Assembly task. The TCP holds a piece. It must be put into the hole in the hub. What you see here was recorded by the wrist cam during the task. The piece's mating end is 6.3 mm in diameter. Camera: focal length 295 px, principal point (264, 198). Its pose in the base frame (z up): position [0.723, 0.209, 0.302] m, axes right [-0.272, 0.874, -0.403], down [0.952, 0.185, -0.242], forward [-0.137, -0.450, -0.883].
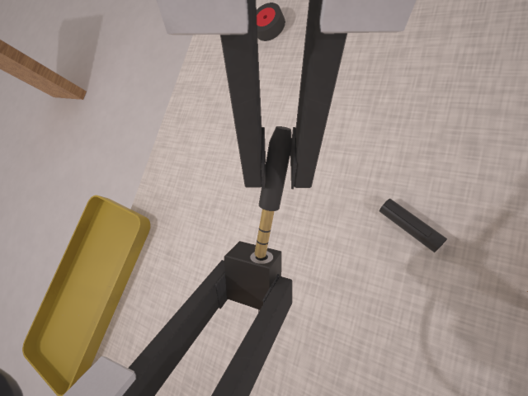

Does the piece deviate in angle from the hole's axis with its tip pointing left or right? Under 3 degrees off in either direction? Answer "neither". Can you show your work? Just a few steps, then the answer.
Tip at (259, 255)
50 mm back along its center line: (276, 168)
If it were straight, that would be at (258, 167)
The difference has a component of 17.4 px right
At about 2.09 px/mm, that's 17.4 / 2.09 = 8.3 mm
Its back end leans asin(8.3 / 50) = 10° that way, so its tip points left
=> left
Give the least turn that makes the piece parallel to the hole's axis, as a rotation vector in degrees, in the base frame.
[5, 4, 7]
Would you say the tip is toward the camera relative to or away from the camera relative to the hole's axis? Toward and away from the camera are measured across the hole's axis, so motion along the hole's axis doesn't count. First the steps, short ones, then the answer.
Tip at (259, 255), hole at (261, 256)
Gap along the axis ≈ 2.5 mm
Pushed straight in, it lands at (259, 259)
Its miss has a component of 2.4 px toward the camera
Scale that way ≈ 1.05 px/mm
Offset = 2.4 / 1.05 = 2.3 mm
=> toward
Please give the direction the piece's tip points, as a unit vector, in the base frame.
[0.85, -0.15, -0.50]
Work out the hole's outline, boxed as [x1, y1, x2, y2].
[255, 253, 268, 260]
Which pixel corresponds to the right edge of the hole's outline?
(268, 256)
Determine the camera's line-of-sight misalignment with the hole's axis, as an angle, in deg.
56
